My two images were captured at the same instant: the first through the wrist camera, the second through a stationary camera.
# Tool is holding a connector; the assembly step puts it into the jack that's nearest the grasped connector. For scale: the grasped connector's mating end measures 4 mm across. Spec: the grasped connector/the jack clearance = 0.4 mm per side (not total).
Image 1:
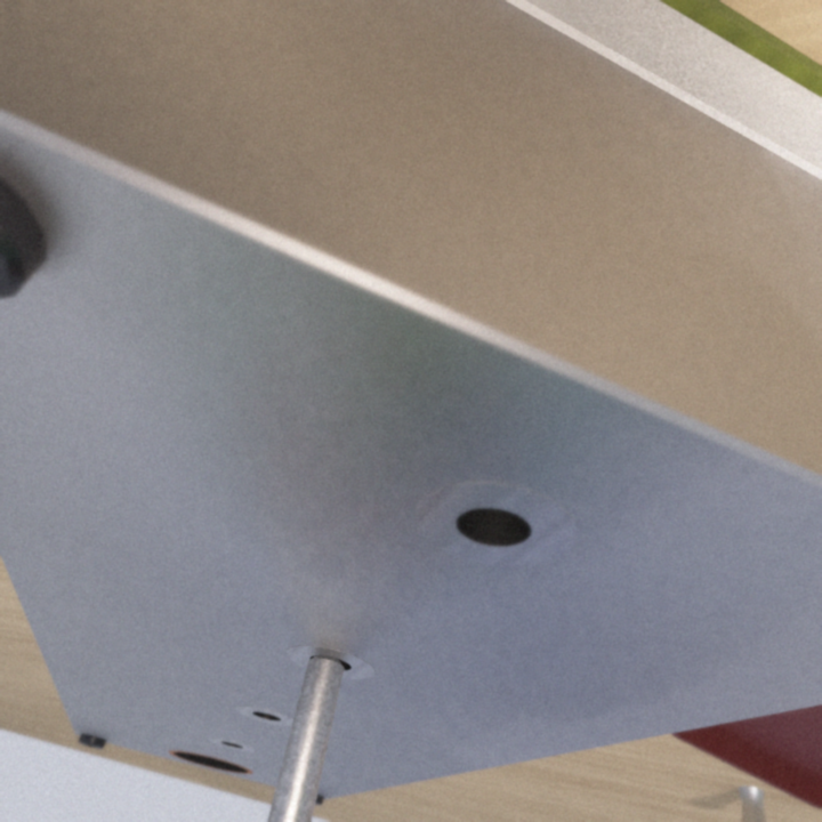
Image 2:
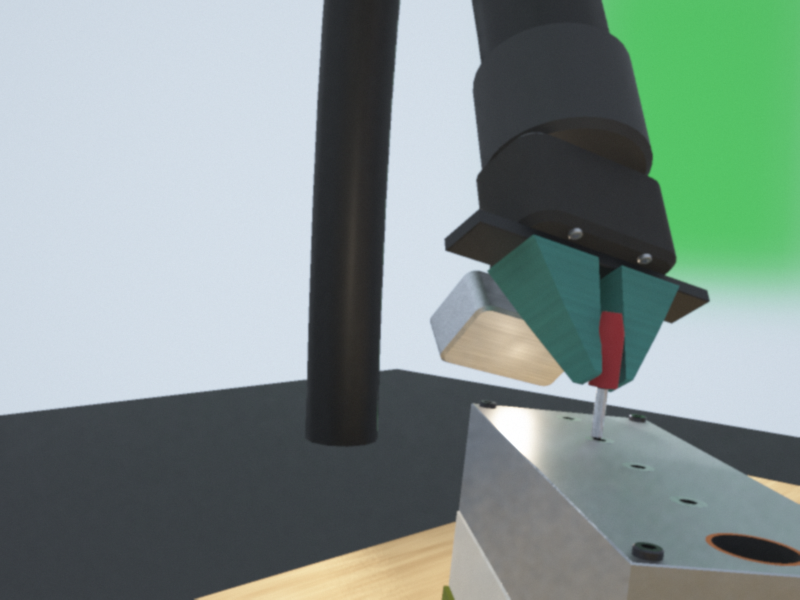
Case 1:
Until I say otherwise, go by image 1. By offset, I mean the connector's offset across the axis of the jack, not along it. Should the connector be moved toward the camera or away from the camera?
away from the camera
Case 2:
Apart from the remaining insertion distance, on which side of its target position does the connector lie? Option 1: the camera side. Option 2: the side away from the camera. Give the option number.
1
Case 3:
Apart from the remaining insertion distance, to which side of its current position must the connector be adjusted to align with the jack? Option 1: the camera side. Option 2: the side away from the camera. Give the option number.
2
